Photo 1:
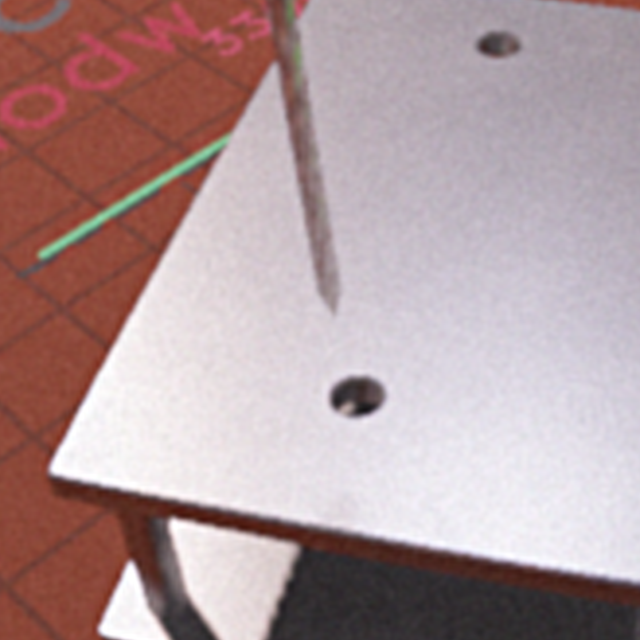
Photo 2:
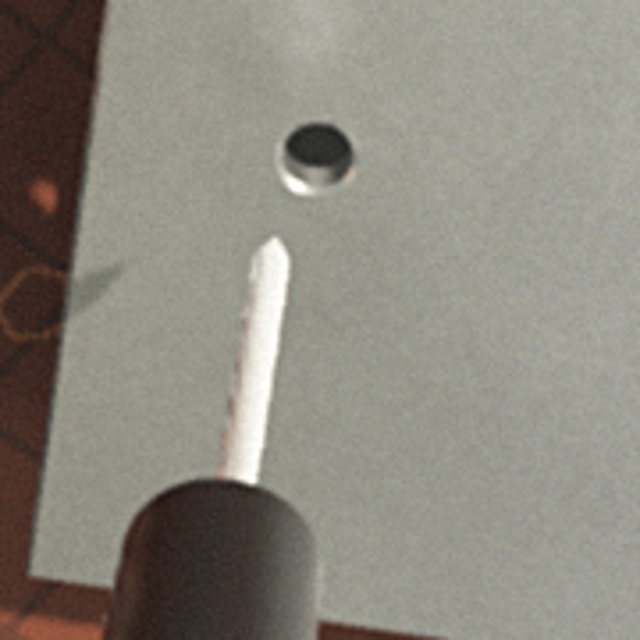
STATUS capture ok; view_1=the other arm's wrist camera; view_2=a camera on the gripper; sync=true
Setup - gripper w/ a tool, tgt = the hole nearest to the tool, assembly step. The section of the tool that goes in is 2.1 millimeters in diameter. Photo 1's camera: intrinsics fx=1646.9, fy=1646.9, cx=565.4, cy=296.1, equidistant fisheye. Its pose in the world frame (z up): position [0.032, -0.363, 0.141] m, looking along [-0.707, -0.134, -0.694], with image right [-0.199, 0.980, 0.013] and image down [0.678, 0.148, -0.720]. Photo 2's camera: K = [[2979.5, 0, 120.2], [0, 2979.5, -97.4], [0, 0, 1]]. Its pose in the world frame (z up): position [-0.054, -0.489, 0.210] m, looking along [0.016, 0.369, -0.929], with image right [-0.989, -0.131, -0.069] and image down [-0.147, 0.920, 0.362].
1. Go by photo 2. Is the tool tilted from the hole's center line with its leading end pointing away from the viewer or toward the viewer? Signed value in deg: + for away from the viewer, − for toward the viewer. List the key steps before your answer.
If it were straight, the tool would be seen about 28° from end-on
It's seen about 26° from end-on
Its back end leans 28 - 26 = 2° toward the viewer, so its leading end points away from the viewer
Answer: 2
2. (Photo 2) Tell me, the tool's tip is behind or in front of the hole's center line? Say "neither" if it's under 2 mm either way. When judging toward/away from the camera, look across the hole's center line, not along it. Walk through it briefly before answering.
Photo 2: leading end at (274, 239), hole at (317, 158)
Photo 1: leading end at (334, 315), hole at (357, 396)
Let g be the gap along the axis, d the offset away from photo 2's camera, and s the offset to the right in photo 2
s ≈ -2.6 mm
In photo 2 it looks 5.2 mm out along the axis: 0.44 g + 0.9 d + 0.01 s = 5.2
In photo 1 it looks 7.1 mm out along the axis: 0.68 g - 0.18 d + 0.71 s = 7.1
Solving: g = 13.0 mm, d = -0.6 mm
Answer: neither
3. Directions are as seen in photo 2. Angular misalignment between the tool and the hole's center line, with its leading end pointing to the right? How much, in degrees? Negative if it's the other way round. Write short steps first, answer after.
Leading end at (274, 239)
30 mm back along its center line: (234, 483)
If it were straight, that would be at (262, 499)
The difference has a component of 28.3 px to the left
At about 18.57 px/mm, that's 28.3 / 18.57 = 1.5 mm
Its back end leans asin(1.5 / 30) = 3° that way, so its leading end points to the right
Answer: 3
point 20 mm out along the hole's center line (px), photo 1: (339, 235)
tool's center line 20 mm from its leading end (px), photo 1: (303, 141)
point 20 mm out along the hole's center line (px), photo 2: (315, 302)
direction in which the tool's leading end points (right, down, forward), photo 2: [0.12, -0.33, 0.94]
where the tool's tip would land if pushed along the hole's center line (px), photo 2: (278, 149)
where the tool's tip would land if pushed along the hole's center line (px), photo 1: (346, 416)
